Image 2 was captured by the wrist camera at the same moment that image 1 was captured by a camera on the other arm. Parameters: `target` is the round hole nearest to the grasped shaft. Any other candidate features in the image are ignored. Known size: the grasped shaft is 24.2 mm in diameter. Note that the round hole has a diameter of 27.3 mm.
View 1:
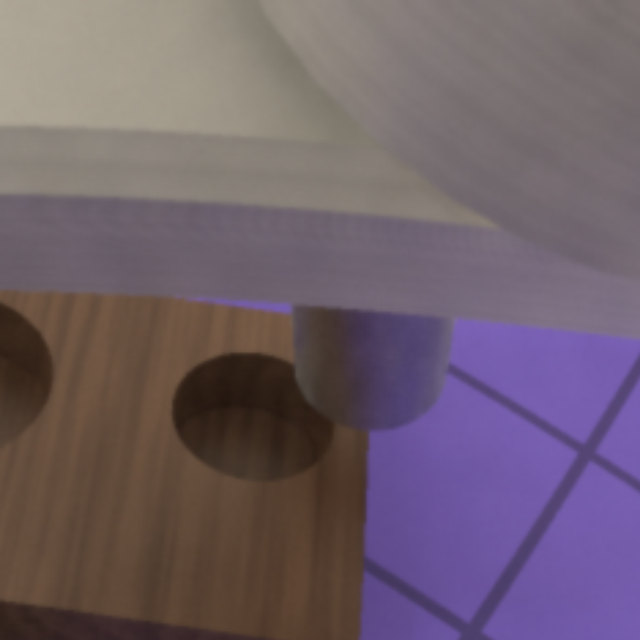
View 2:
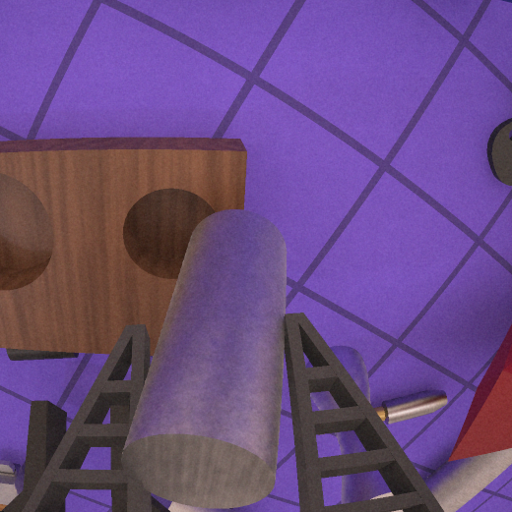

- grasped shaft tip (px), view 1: (370, 363)
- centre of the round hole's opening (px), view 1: (253, 414)
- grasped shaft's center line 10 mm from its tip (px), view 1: (372, 329)
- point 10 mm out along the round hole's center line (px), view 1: (261, 375)
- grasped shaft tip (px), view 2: (237, 252)
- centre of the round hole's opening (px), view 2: (171, 235)
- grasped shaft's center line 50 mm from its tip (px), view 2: (207, 421)
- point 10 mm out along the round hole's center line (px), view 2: (170, 250)
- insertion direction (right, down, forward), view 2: [0.05, -0.45, 0.89]
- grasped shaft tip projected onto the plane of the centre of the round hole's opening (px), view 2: (233, 230)
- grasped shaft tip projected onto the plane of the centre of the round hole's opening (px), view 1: (353, 419)
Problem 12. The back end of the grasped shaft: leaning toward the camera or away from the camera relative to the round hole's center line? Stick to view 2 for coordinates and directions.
away
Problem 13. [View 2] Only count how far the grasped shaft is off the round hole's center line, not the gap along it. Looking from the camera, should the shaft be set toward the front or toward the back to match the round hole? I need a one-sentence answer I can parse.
It should be set toward the back.
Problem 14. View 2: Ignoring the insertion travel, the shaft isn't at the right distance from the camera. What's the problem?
It's too close to the camera.
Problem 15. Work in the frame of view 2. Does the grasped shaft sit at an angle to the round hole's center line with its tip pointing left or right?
right
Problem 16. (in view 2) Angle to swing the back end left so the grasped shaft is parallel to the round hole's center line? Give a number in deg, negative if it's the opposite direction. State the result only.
-10
